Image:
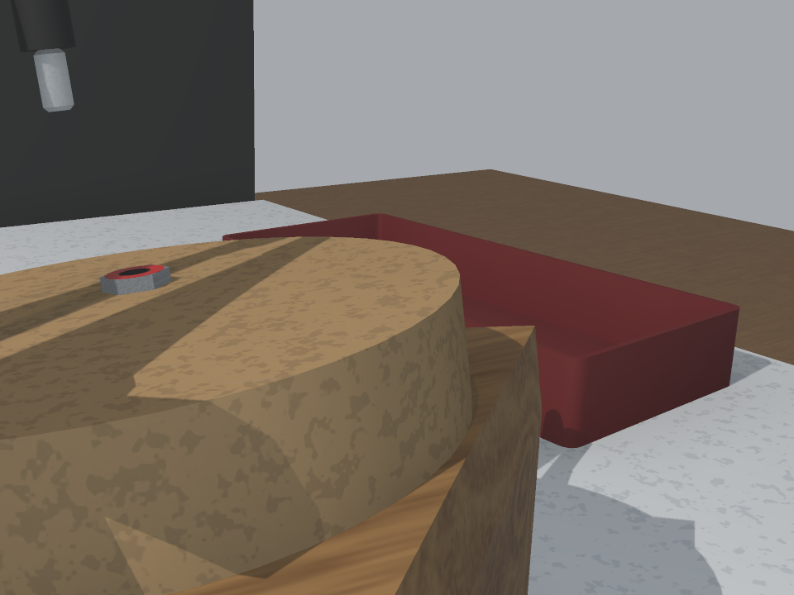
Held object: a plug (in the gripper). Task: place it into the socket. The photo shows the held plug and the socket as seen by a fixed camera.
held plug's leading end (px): (59, 110)
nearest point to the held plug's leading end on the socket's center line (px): (104, 105)
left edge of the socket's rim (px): (118, 274)
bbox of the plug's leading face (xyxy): [48, 109, 70, 111]
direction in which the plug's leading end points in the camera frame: [0.11, 0.97, 0.23]
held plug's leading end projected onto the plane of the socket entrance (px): (91, 278)
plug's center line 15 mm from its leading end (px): (44, 26)
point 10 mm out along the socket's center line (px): (125, 221)
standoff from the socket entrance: 31.8 mm
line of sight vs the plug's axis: 89 degrees

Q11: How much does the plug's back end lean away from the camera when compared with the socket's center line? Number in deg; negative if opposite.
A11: 0
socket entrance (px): (134, 272)
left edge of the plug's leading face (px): (48, 111)
